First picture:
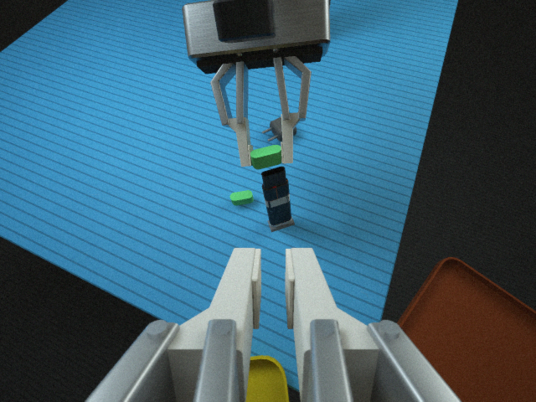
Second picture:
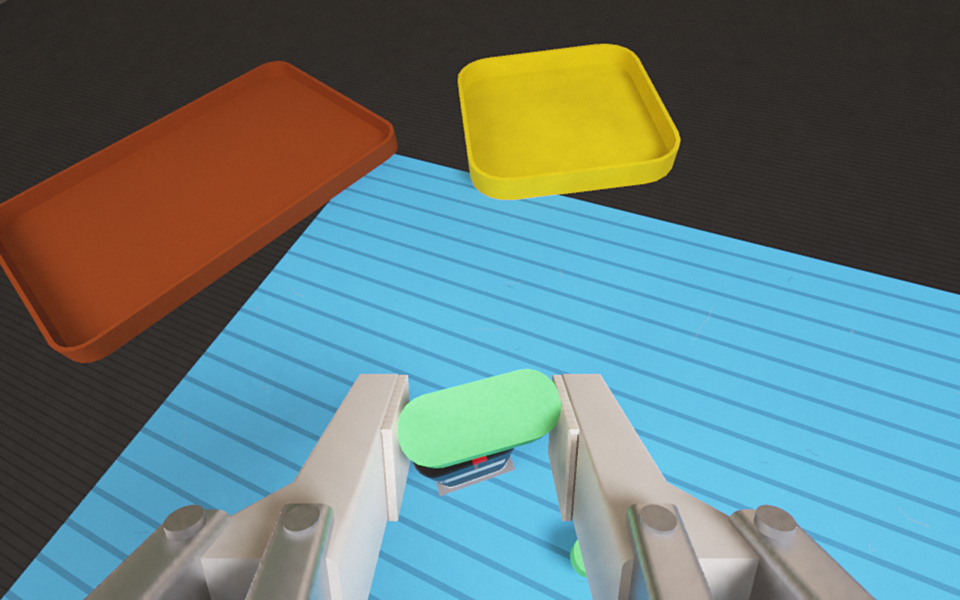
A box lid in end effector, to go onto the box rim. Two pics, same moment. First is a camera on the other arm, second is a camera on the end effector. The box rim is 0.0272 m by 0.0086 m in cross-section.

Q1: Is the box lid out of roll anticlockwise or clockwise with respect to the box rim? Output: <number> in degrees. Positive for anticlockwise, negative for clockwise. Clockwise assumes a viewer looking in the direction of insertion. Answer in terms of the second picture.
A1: -3.6
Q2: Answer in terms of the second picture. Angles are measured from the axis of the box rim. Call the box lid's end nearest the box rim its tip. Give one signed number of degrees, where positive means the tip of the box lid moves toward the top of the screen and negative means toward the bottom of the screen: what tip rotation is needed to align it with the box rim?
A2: -2.8
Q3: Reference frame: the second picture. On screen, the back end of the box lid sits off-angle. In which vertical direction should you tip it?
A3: Up
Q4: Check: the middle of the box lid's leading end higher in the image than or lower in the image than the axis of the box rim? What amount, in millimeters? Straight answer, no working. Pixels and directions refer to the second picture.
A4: 0 mm
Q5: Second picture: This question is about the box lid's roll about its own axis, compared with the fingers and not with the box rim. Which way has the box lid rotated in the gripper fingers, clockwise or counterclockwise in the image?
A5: Counterclockwise
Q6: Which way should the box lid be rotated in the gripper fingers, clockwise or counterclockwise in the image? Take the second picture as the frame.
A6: Clockwise
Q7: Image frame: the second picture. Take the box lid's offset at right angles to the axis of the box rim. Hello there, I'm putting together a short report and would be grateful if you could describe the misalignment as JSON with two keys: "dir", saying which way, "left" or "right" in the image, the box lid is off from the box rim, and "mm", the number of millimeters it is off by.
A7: {"dir": "right", "mm": 4}
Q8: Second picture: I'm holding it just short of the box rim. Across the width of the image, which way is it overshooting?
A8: To the right.
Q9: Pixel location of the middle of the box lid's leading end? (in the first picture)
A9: (267, 163)
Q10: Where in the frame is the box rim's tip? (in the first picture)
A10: (273, 171)
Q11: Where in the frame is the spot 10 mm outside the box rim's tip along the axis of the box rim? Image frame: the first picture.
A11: (272, 164)
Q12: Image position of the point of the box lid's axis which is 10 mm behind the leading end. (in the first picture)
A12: (266, 155)
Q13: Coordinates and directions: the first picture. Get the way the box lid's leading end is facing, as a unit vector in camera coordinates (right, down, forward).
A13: [0.11, 0.63, 0.77]
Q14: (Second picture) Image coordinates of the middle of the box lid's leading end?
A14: (479, 424)
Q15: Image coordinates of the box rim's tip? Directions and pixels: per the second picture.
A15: (462, 432)
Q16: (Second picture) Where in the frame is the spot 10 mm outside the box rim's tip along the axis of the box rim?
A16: (460, 426)
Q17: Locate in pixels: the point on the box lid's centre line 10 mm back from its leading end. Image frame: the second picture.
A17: (479, 419)
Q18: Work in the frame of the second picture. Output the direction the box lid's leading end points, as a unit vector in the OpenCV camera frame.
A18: [0.00, 0.35, 0.94]
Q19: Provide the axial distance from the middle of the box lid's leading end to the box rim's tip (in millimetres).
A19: 13 mm
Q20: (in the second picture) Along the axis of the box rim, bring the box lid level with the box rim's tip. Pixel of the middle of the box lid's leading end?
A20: (480, 432)
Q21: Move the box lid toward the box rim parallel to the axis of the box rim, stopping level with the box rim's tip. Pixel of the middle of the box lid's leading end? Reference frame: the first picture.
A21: (269, 171)
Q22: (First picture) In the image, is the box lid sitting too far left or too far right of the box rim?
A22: Left
